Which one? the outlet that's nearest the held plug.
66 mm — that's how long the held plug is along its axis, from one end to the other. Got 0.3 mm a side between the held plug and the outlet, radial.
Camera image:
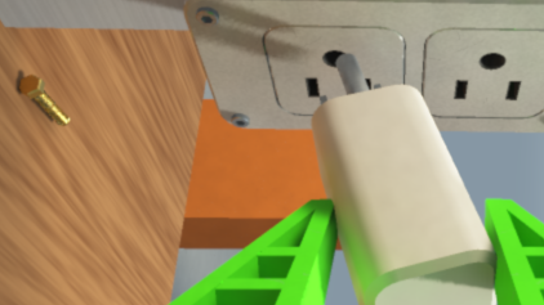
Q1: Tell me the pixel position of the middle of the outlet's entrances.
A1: (337, 74)

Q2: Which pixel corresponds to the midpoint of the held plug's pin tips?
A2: (348, 82)

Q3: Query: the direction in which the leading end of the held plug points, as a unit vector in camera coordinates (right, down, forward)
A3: [-0.28, -0.71, 0.65]

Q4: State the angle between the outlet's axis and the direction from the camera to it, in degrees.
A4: 52°

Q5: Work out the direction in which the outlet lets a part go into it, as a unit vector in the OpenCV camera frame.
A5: [0.00, -0.88, 0.47]

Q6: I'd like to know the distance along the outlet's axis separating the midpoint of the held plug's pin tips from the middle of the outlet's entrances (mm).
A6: 5.7 mm

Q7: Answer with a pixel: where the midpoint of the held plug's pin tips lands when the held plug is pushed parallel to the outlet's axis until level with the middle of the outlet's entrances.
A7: (349, 62)

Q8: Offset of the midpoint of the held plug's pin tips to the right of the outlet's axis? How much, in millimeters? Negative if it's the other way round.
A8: 2.6

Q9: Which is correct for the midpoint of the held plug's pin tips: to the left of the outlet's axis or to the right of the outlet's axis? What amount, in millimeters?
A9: right, 2.6 mm

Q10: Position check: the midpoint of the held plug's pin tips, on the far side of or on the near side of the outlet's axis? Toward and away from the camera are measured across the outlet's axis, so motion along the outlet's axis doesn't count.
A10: near side

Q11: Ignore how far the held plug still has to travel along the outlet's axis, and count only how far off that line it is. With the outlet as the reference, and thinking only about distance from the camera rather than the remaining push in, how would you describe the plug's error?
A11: Closer to the camera than the target

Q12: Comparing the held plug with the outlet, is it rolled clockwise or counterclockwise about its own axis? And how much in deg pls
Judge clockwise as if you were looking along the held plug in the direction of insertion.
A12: counterclockwise, 1°

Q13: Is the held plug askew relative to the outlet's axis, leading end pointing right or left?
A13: left

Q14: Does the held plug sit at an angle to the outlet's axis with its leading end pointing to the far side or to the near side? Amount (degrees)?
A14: far side, 17°
